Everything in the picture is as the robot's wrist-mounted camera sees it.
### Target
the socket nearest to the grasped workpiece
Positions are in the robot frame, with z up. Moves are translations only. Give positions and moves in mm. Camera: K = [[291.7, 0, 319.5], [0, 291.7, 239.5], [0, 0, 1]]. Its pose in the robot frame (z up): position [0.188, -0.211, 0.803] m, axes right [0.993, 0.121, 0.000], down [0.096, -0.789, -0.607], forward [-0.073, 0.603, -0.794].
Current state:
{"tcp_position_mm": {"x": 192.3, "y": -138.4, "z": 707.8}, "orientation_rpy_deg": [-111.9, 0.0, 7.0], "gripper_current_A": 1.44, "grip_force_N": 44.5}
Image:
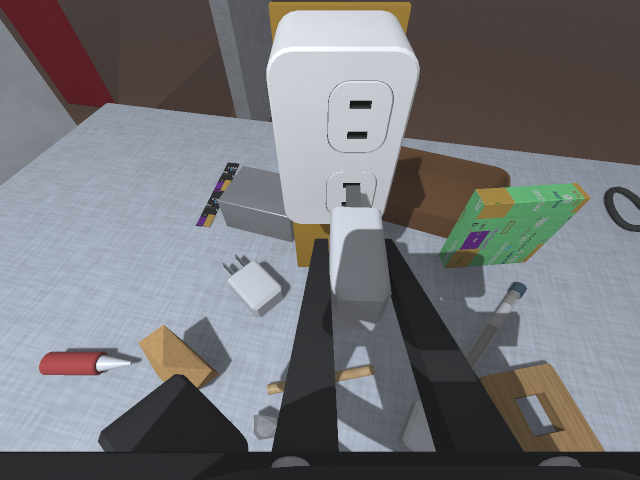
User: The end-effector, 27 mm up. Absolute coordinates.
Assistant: {"x": 192.3, "y": -138.4, "z": 734.8}
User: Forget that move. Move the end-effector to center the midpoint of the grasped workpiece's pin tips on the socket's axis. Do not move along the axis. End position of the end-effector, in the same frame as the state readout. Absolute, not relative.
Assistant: {"x": 192.7, "y": -138.3, "z": 701.1}
